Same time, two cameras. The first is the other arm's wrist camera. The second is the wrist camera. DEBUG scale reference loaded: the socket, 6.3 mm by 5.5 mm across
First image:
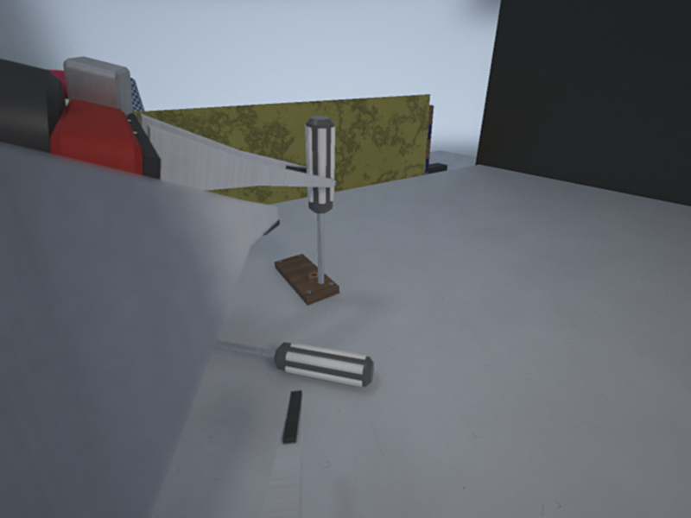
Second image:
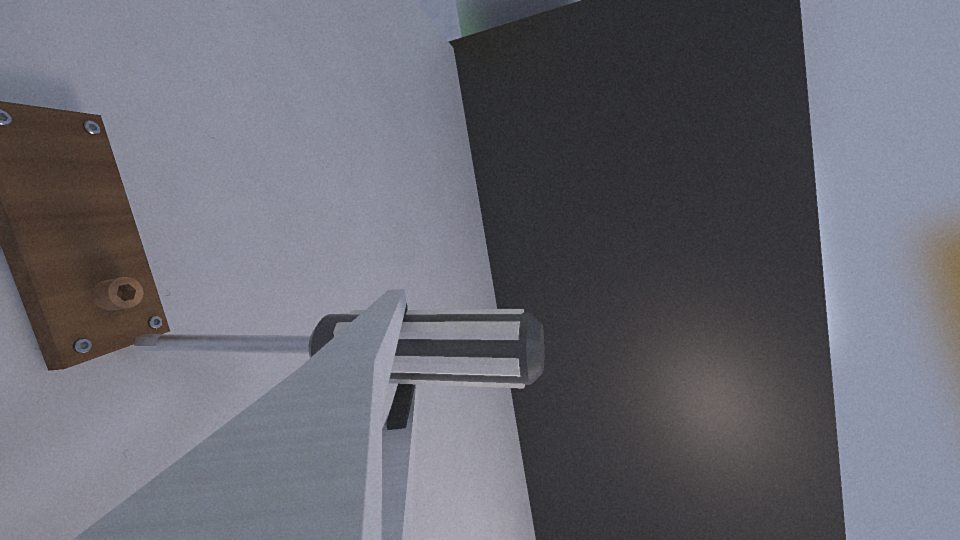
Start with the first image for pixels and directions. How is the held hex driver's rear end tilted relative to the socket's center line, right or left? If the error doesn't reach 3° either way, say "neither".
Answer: right

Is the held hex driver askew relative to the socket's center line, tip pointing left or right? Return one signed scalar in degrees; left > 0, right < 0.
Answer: 4

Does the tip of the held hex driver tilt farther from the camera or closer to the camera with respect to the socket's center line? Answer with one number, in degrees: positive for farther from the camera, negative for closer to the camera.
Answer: 5

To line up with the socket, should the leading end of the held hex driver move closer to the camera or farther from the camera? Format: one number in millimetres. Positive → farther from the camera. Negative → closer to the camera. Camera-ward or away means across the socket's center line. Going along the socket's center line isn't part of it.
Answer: 16.7

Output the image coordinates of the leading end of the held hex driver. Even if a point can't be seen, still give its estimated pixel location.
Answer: (321, 282)

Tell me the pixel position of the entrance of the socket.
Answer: (314, 275)

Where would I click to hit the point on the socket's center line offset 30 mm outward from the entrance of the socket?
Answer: (311, 246)

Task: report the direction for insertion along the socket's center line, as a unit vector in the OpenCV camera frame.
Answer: [0.04, 0.88, 0.47]

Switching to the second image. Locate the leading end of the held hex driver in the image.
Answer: (141, 342)

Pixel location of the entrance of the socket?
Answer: (126, 292)

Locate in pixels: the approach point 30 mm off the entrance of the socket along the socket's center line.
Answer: (192, 281)

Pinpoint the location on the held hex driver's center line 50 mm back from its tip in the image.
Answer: (264, 344)

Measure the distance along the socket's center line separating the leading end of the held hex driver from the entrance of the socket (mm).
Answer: 1.5 mm

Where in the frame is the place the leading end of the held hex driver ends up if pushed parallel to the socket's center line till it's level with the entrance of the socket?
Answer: (138, 342)

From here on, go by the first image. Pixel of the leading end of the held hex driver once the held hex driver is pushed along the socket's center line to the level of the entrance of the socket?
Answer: (321, 283)
